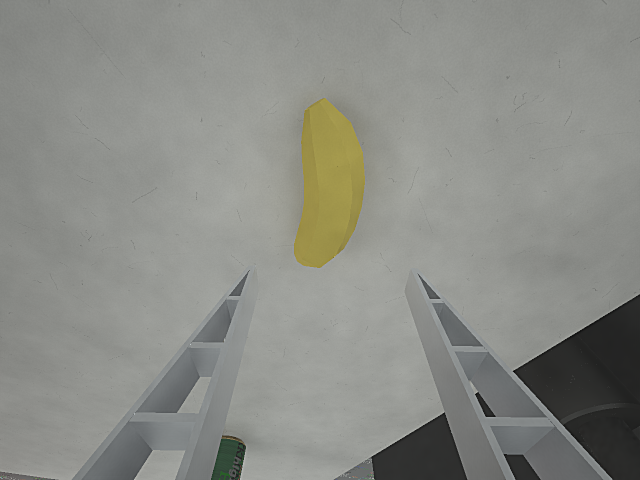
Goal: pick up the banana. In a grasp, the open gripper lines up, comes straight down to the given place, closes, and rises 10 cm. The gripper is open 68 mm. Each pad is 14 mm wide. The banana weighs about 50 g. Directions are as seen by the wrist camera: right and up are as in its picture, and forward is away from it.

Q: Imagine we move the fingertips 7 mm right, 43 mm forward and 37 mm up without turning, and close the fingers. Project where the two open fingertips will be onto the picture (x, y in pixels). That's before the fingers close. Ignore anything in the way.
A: (285, 207) and (396, 209)

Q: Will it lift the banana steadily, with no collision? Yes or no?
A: Yes

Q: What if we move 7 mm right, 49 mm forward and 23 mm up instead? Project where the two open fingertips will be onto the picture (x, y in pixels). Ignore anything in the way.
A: (285, 231) and (393, 233)

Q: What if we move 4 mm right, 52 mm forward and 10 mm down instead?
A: (281, 281) and (386, 283)
